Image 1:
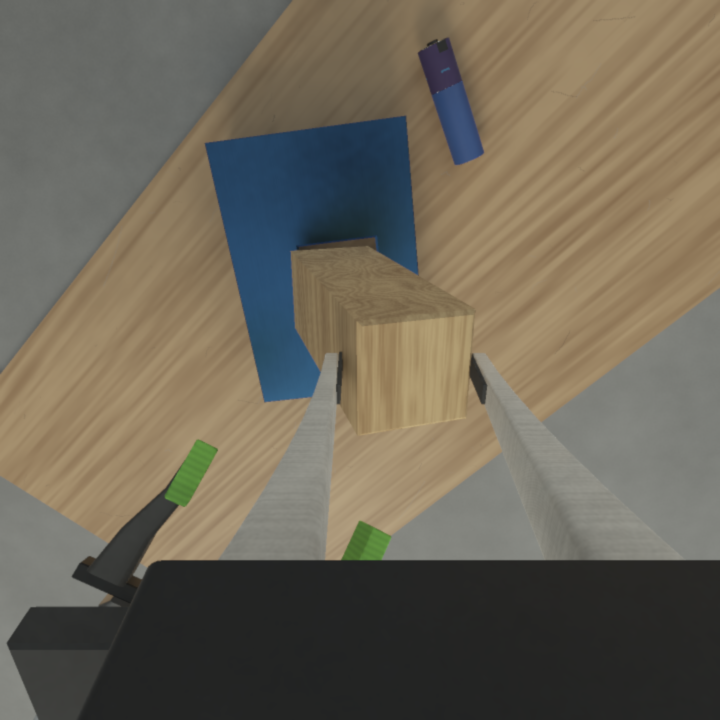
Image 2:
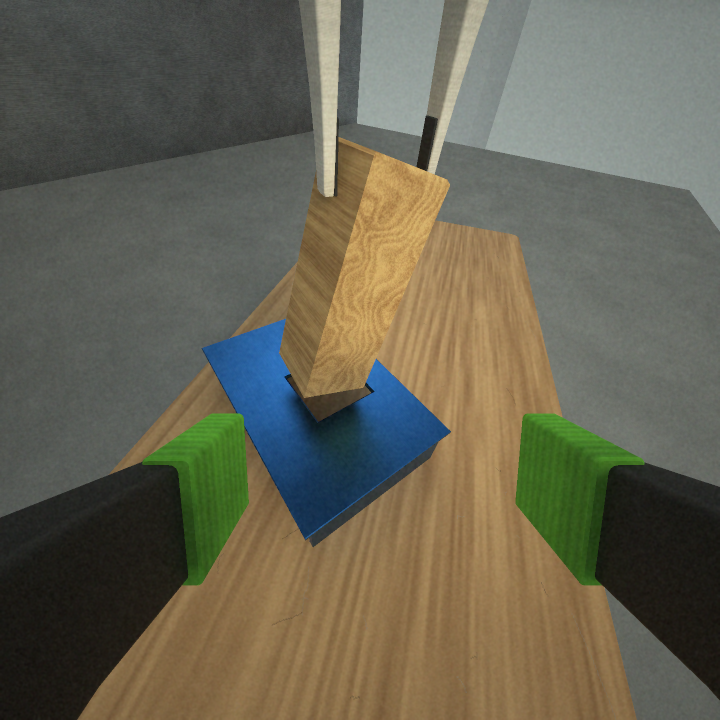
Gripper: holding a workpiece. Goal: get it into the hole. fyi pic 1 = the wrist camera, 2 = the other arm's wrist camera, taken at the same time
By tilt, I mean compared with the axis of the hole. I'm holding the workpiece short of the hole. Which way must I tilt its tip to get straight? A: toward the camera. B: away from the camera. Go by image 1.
A

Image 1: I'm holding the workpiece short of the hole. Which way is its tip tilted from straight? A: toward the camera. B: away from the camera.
B

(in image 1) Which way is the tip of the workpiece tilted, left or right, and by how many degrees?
Left, 16 degrees

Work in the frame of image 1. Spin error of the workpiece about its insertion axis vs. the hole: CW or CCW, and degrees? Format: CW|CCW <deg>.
CW 7

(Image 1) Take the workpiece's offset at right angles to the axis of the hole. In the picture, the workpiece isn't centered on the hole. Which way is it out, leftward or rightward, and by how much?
Leftward, 4.8 mm
